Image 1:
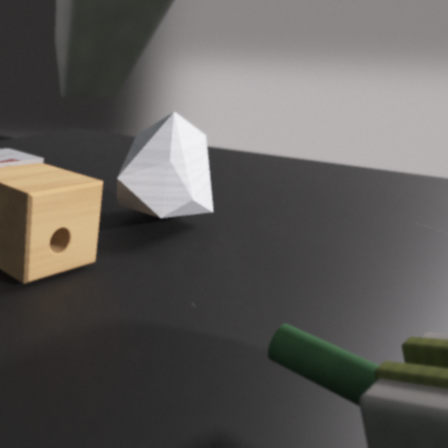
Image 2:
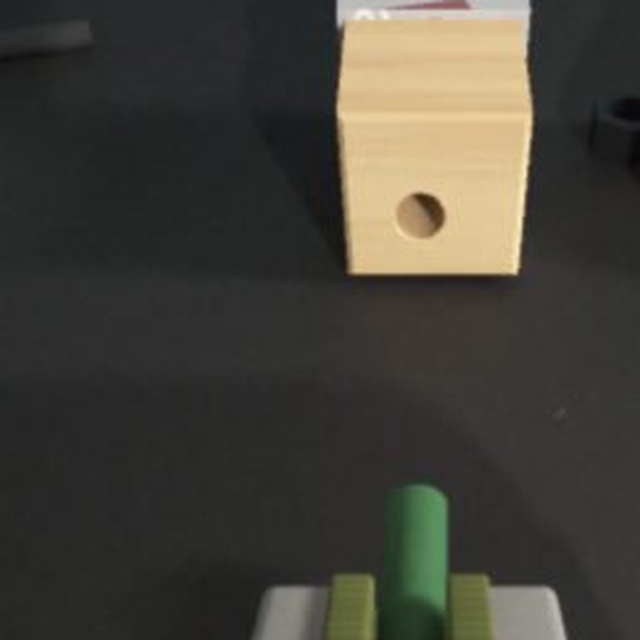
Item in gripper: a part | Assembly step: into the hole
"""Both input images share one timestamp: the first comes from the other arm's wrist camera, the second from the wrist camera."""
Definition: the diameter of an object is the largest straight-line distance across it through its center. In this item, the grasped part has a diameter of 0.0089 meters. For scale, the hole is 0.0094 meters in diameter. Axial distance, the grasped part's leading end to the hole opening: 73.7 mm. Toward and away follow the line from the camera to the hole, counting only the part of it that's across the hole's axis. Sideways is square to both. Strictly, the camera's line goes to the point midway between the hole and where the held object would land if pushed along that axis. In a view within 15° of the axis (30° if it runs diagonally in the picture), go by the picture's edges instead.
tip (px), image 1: (278, 341)
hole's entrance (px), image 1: (60, 241)
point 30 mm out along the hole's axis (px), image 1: (128, 272)
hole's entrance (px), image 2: (420, 217)
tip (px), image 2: (416, 505)
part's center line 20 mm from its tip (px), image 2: (412, 618)
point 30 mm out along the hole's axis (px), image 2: (419, 318)
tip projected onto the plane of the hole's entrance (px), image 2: (418, 215)
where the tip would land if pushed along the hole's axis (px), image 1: (59, 239)
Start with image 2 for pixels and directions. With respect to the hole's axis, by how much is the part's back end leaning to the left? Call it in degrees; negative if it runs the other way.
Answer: 1.1
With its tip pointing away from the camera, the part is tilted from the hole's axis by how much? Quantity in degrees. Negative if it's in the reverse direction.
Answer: -0.4
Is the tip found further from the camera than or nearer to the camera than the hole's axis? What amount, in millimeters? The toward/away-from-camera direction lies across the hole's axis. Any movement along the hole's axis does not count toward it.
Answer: nearer, 1 mm
